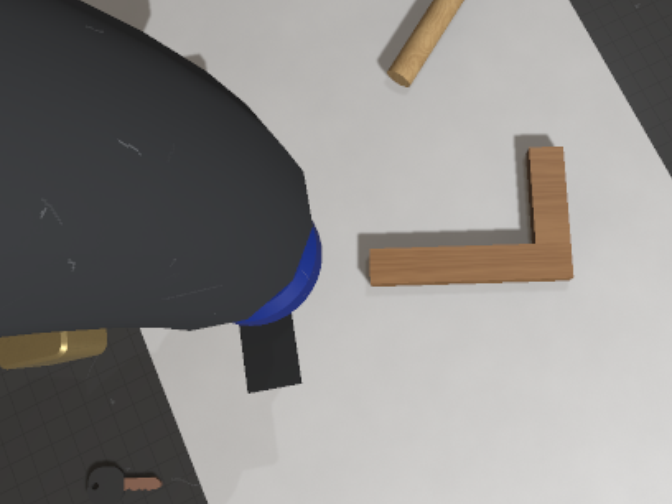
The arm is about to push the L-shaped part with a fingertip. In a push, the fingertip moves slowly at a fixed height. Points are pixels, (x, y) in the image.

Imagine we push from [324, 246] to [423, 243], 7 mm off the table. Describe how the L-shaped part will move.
It slides along with almost no turn.
